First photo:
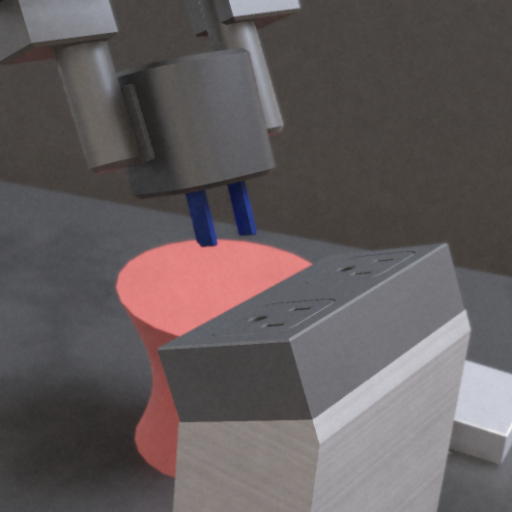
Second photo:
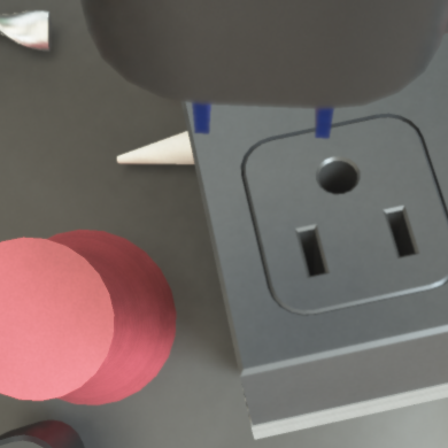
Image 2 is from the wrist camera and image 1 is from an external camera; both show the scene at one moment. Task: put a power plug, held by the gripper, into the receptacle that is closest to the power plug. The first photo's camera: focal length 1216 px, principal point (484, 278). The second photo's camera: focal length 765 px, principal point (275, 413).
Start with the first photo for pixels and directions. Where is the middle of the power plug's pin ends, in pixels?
(218, 241)
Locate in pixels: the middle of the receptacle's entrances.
(274, 317)
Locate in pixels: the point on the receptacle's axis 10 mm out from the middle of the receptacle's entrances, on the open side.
(264, 283)
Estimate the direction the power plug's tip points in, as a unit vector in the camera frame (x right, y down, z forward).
[0.19, 0.97, 0.17]
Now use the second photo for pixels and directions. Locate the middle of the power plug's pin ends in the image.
(263, 75)
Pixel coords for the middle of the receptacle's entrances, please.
(347, 209)
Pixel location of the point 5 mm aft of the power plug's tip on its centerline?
(264, 40)
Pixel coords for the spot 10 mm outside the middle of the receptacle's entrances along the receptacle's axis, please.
(351, 166)
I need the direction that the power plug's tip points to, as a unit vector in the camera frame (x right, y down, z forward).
[-0.04, 0.33, 0.94]
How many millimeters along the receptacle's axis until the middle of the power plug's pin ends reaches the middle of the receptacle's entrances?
25.7 mm
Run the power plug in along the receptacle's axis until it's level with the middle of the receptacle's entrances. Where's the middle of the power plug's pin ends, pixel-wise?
(275, 208)
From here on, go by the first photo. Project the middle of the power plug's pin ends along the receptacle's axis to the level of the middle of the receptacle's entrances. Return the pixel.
(244, 330)
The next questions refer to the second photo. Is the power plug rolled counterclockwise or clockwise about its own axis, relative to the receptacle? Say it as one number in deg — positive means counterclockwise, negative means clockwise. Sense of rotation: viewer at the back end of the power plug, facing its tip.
-13
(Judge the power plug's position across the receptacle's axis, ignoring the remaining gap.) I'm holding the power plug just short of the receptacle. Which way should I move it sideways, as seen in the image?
Right.
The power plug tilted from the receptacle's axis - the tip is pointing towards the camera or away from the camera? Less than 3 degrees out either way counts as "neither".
neither
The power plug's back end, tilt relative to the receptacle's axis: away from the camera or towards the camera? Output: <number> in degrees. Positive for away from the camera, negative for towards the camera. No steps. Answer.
+1
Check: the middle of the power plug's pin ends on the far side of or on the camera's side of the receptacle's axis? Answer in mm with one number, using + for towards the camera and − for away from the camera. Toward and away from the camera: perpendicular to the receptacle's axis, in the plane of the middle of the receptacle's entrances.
-0.5
